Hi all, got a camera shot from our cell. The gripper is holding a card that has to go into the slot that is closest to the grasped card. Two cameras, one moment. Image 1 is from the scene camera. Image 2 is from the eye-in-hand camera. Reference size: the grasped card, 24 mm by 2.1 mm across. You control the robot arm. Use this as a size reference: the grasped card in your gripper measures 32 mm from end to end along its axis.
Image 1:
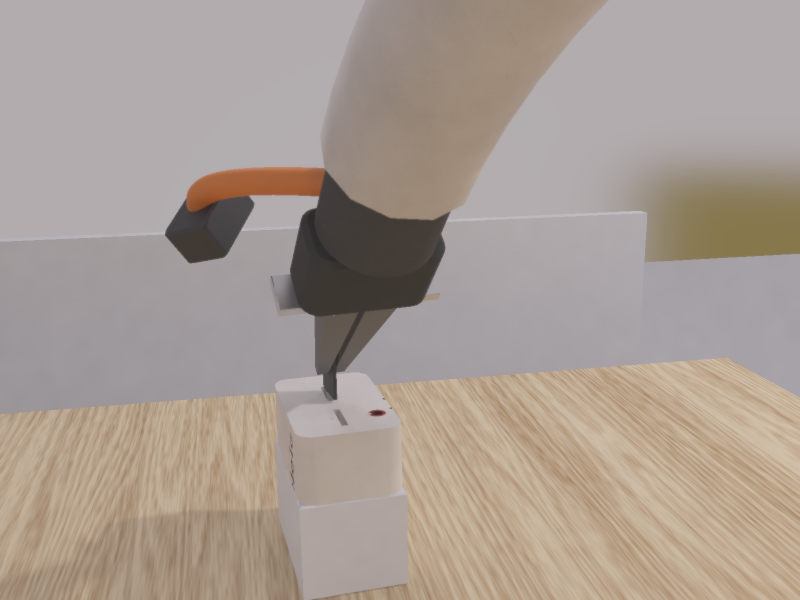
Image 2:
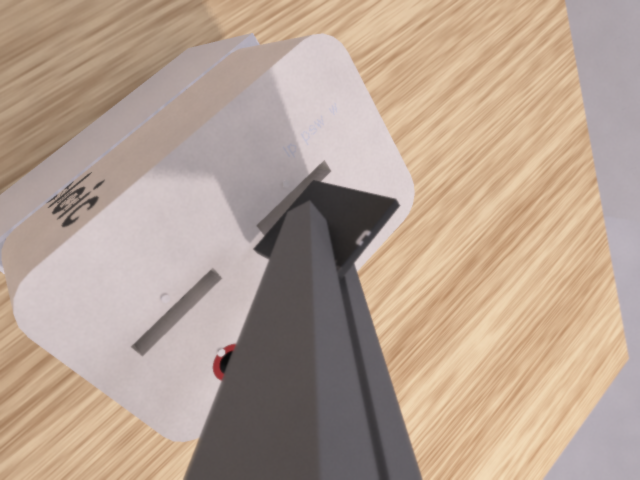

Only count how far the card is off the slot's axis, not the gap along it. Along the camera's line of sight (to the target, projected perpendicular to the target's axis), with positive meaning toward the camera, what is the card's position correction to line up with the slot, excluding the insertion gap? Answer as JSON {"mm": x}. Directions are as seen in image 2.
{"mm": -2.4}
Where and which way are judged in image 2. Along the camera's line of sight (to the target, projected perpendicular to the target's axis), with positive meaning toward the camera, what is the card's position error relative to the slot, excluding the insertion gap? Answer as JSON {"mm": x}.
{"mm": 2.4}
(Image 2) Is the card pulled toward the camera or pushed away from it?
pulled
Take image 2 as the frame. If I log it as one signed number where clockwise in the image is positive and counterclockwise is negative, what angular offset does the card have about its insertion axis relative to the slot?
-5°
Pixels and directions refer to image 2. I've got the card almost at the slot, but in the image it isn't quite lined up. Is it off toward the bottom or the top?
bottom
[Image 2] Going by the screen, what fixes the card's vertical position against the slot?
Bring it higher
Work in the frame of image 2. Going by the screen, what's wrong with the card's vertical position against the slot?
It's low
